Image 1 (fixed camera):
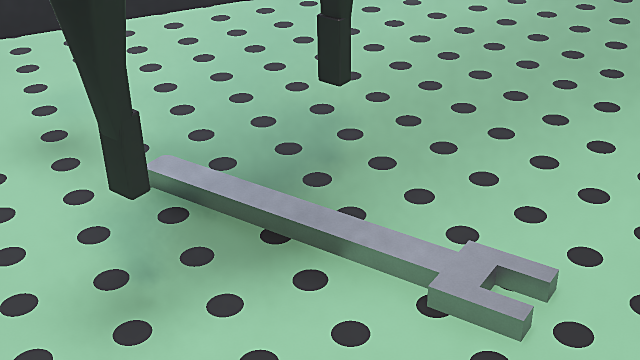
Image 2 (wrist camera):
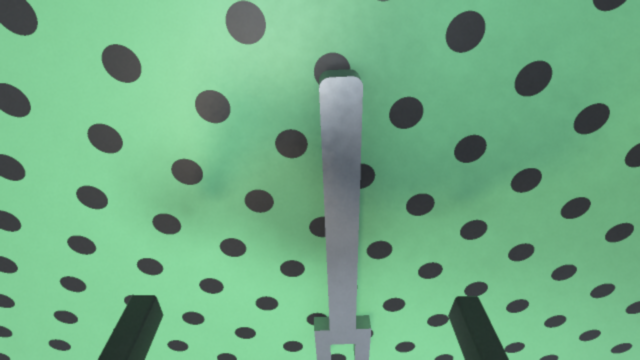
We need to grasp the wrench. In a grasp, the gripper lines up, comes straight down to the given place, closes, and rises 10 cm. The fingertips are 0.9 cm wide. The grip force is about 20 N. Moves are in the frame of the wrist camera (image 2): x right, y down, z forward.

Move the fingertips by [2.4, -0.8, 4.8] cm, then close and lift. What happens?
It's held firmly, and lifts cleanly.

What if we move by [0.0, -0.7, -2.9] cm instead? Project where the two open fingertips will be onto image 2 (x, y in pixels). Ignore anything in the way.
[109, 319] and [492, 319]

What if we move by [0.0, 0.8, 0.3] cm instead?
[164, 325] and [447, 325]

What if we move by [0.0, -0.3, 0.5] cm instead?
[167, 291] and [445, 292]
